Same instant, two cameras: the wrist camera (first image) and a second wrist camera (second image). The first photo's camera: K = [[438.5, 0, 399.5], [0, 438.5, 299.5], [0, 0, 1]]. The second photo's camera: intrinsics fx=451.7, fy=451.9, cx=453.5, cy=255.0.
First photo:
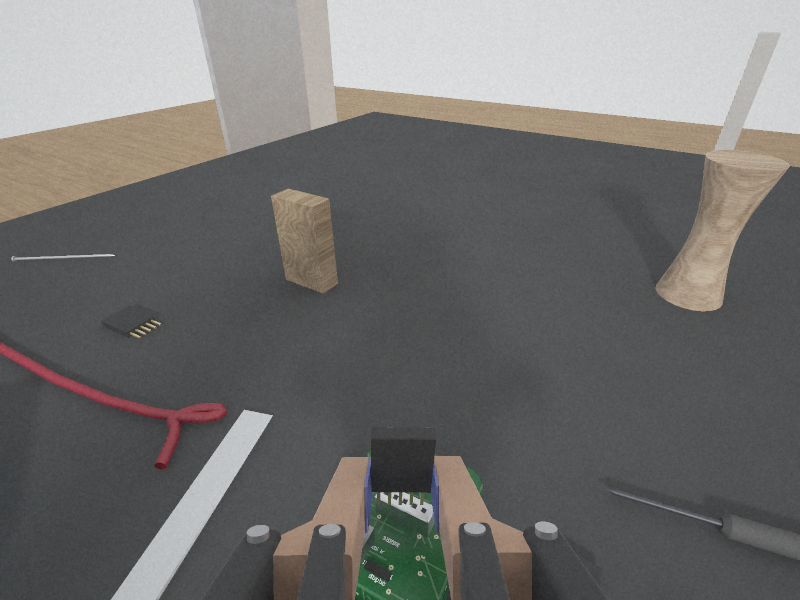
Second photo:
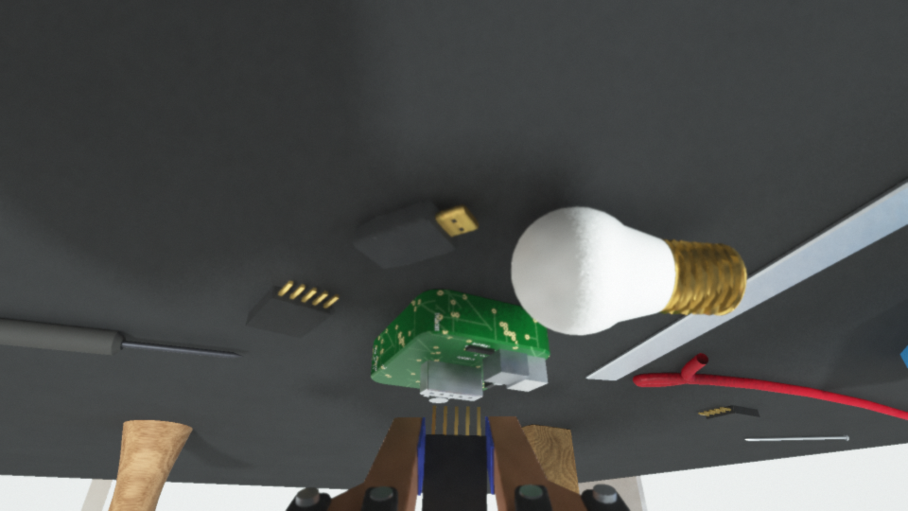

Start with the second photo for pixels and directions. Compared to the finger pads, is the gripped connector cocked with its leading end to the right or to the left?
right
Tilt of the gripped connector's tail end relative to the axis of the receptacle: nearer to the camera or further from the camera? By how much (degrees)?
3 deg further
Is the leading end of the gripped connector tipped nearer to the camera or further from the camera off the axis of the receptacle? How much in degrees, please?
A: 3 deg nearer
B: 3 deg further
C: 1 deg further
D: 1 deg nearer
A
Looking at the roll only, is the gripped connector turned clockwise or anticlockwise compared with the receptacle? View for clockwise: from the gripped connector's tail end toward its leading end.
anticlockwise
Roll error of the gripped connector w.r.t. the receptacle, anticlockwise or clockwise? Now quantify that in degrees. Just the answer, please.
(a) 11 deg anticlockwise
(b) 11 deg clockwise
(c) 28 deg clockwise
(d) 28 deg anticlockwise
d
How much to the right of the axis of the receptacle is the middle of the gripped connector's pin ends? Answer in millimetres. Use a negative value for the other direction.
+1.6
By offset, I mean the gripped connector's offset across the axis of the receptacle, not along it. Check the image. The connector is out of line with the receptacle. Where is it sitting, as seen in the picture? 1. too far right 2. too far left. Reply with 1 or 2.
1
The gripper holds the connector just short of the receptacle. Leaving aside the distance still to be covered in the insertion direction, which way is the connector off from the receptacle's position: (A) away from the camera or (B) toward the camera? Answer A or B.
B
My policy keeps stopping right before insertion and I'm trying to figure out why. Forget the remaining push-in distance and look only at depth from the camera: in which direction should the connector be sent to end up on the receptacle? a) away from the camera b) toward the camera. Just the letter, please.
a
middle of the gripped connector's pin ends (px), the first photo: [400, 503]
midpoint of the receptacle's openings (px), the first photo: [404, 501]
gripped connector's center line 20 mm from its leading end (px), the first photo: [402, 462]
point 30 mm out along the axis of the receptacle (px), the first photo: [404, 443]
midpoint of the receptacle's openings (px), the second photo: [451, 395]
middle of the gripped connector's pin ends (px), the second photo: [456, 406]
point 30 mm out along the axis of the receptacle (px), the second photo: [452, 499]
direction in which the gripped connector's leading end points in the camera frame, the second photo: [0.03, -0.87, 0.49]
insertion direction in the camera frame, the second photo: [-0.01, -0.85, 0.53]
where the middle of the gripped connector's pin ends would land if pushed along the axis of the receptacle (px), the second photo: [456, 392]
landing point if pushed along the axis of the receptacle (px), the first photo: [400, 510]
